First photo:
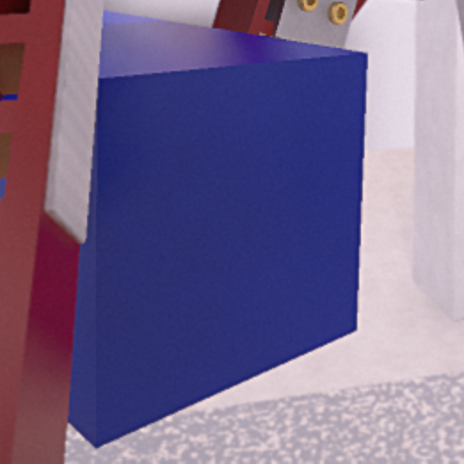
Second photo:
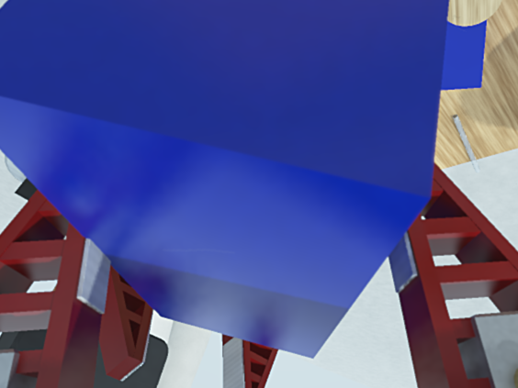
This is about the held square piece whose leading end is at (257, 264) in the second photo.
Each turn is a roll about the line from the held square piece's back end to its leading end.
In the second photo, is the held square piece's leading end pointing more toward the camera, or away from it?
away

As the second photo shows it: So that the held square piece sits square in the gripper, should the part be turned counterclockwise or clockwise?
counterclockwise

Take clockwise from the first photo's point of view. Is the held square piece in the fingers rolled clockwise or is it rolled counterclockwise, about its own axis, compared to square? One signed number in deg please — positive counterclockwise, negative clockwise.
19

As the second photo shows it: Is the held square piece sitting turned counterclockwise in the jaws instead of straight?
no

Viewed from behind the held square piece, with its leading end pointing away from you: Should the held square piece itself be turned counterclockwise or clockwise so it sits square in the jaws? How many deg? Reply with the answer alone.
counterclockwise, 19°
